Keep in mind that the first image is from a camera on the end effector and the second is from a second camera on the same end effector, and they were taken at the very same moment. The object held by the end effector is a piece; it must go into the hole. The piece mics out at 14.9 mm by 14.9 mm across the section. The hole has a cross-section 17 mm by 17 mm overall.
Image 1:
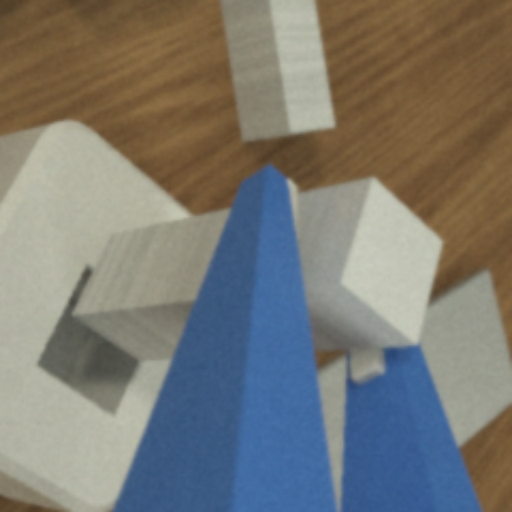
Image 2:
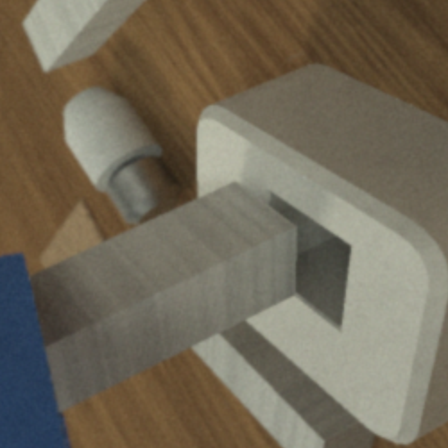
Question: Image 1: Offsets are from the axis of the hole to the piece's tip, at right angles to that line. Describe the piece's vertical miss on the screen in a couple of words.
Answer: Too far up
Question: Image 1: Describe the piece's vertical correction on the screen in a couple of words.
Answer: Move it down
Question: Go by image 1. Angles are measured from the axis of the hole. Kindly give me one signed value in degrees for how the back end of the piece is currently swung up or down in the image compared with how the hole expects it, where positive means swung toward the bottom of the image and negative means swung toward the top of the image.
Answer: -4°
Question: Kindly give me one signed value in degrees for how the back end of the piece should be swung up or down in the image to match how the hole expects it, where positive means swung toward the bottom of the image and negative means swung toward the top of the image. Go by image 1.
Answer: +4°
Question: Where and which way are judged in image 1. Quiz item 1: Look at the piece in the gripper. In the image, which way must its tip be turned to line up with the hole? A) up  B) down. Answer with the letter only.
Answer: A
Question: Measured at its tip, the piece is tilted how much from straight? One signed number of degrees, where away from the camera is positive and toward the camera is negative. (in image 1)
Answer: +2°
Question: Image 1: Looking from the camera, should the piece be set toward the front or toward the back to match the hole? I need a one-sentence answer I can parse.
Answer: It should be set toward the front.
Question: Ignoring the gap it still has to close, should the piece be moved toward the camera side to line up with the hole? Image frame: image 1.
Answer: Yes
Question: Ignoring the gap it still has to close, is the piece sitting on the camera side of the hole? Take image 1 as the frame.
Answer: No
